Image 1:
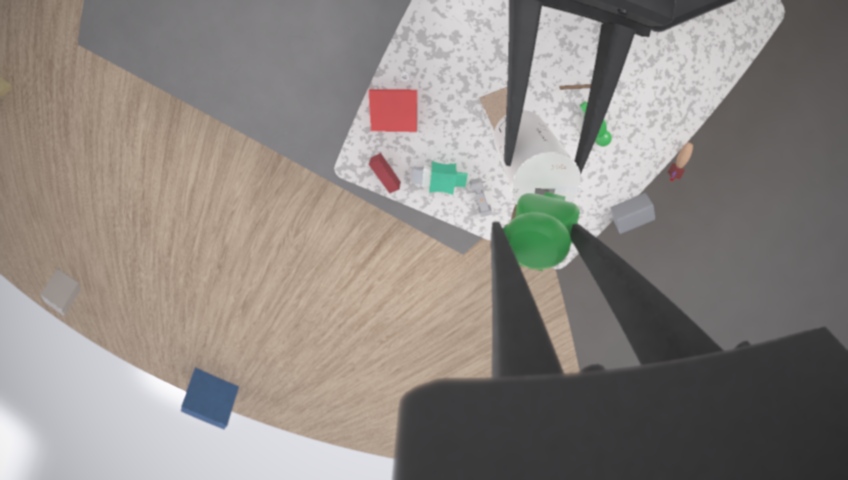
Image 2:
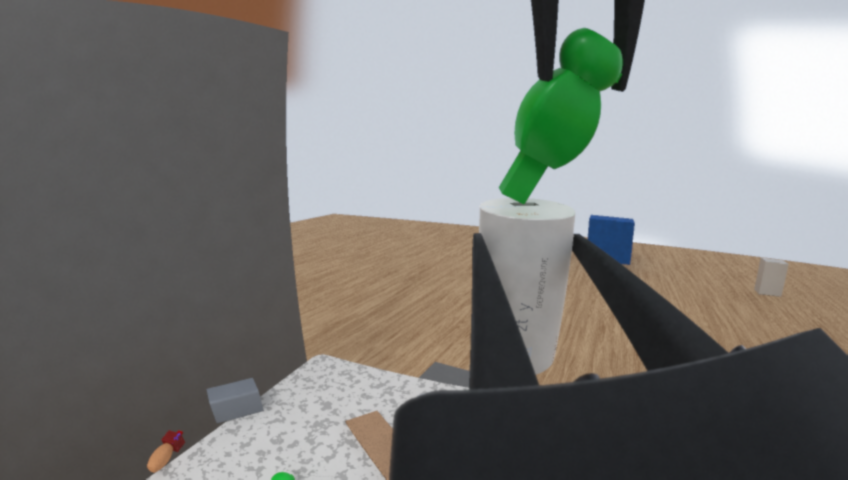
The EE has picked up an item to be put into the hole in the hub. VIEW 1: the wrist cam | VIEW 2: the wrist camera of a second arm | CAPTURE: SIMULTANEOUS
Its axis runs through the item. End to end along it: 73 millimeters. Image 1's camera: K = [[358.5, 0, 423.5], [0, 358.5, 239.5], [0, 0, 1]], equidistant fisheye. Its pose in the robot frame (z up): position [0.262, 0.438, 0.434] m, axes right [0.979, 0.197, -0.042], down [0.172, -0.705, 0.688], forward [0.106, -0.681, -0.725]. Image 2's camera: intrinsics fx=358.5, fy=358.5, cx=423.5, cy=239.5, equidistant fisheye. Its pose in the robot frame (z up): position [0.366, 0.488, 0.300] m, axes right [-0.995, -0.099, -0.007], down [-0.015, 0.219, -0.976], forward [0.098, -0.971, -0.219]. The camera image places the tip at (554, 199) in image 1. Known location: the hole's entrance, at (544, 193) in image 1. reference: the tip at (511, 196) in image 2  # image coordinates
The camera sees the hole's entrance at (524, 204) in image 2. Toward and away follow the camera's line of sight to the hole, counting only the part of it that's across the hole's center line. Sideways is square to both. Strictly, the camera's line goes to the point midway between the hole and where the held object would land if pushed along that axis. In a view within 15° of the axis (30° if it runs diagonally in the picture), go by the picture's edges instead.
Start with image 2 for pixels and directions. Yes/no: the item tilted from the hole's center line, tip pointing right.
no
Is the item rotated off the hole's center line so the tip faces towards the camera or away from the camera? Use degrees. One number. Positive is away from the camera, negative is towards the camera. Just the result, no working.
6
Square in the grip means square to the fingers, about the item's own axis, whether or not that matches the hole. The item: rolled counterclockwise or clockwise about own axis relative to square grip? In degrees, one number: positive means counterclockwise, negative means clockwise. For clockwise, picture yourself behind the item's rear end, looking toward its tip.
-4
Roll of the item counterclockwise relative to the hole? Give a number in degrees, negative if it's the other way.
-2
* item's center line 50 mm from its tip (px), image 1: (542, 229)
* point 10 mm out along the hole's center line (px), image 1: (549, 203)
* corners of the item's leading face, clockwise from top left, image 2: (498, 188), (519, 198), (523, 204), (502, 194)
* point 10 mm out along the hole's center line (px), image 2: (525, 179)
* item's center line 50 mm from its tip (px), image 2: (574, 89)
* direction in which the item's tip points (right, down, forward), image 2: [-0.42, 0.78, 0.46]
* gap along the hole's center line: 3.1 mm
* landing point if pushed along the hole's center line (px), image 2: (510, 203)
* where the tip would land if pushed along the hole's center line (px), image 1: (553, 196)
